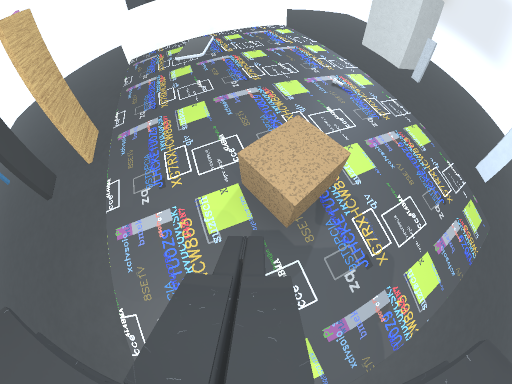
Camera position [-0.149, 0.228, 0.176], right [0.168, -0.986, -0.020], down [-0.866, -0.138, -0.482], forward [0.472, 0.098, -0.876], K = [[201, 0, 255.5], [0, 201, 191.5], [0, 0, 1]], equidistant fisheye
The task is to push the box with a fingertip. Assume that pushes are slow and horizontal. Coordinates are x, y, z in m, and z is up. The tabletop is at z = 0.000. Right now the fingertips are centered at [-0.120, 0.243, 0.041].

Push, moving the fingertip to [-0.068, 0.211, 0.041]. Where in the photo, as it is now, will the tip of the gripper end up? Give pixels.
[299, 188]

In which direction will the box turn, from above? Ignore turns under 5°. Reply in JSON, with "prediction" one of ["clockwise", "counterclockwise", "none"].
{"prediction": "counterclockwise"}

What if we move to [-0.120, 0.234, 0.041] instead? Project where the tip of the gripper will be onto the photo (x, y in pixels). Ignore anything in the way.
[257, 249]

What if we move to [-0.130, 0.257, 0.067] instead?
[214, 249]

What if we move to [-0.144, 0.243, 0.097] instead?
[224, 273]

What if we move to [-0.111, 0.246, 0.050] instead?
[243, 229]

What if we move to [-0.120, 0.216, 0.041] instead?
[284, 253]

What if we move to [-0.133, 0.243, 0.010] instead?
[245, 270]
